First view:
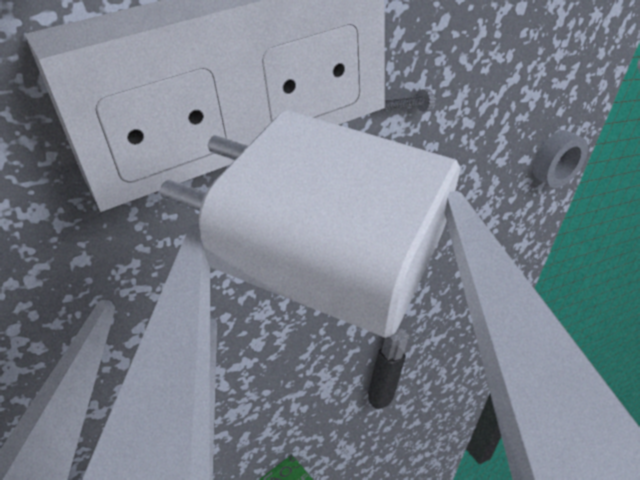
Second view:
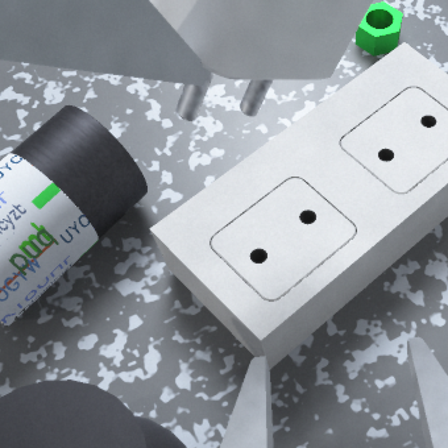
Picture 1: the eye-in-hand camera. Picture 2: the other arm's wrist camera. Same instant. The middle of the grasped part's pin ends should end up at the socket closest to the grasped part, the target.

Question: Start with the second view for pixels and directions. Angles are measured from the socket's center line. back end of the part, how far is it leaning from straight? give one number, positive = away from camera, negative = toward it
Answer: +12.7°
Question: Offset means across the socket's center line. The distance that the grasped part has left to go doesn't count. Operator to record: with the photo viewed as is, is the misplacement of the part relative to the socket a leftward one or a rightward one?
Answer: Leftward
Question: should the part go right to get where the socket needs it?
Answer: yes
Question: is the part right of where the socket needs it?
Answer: no
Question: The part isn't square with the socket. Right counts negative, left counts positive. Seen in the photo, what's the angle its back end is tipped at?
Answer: -32.4°
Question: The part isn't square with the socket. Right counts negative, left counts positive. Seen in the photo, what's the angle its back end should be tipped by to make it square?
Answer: 32.4°
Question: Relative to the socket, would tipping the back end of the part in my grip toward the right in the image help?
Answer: No
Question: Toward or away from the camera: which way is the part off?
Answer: Away from the camera
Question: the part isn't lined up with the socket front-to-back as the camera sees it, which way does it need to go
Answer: forward, toward the camera
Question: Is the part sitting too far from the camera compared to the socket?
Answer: Yes
